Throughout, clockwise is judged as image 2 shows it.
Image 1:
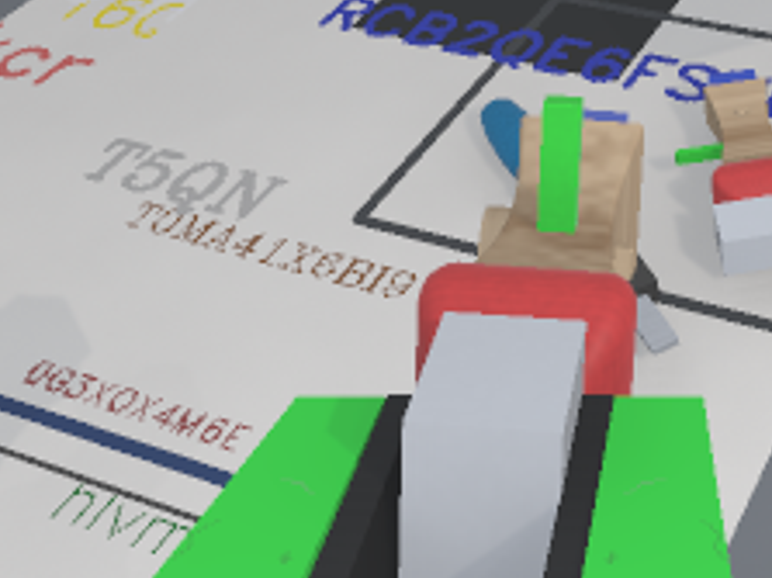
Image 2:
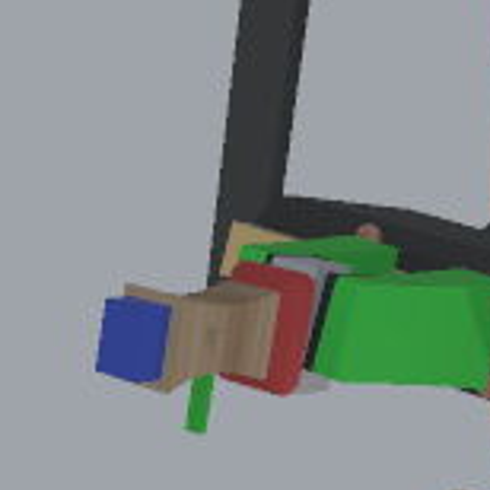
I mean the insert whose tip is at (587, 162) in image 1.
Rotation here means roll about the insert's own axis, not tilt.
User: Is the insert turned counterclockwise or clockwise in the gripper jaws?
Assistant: Counterclockwise
